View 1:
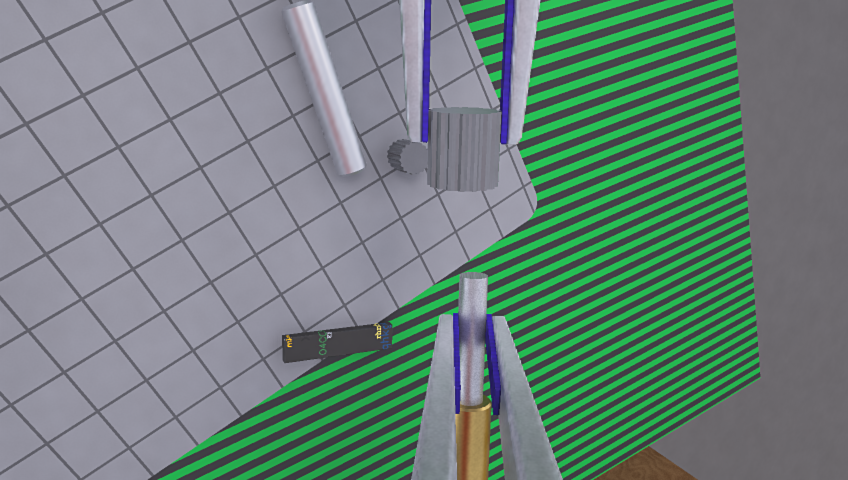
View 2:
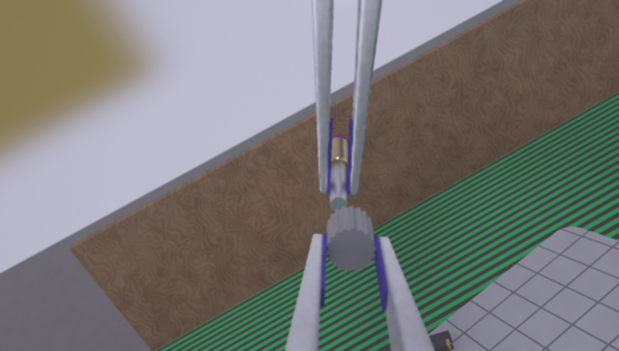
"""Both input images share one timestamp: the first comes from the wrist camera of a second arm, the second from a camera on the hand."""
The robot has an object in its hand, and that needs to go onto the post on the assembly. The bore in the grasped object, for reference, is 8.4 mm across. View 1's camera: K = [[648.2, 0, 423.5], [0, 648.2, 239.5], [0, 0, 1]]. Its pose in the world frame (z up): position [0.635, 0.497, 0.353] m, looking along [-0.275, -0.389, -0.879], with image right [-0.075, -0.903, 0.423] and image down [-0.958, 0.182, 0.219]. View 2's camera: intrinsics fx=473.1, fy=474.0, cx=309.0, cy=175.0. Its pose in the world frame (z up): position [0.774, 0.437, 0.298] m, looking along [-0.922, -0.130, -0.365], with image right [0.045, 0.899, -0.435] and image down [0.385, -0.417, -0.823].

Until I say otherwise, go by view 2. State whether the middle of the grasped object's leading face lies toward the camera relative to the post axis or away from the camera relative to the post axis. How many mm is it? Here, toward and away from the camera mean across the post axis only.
Toward, 5.3 mm
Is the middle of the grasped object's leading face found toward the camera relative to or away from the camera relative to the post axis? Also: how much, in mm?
Toward, 5.3 mm
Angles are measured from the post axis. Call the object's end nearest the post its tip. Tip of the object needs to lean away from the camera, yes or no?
No
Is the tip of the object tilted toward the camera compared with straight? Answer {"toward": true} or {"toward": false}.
{"toward": false}
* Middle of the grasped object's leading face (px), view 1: (462, 184)
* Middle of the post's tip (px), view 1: (473, 275)
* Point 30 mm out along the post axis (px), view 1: (477, 169)
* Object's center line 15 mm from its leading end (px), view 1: (464, 127)
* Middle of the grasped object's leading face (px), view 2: (349, 226)
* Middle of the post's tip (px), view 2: (338, 204)
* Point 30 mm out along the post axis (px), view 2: (338, 241)
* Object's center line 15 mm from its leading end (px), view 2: (350, 244)
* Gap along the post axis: 26.5 mm
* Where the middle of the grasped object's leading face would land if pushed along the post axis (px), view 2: (348, 194)
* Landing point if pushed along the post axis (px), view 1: (459, 280)
